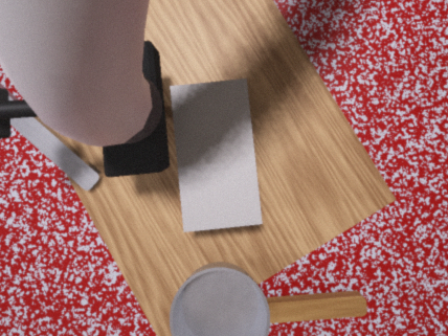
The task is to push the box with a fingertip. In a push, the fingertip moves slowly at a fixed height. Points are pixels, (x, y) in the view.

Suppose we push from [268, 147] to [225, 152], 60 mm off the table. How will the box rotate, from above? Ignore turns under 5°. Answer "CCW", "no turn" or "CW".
no turn
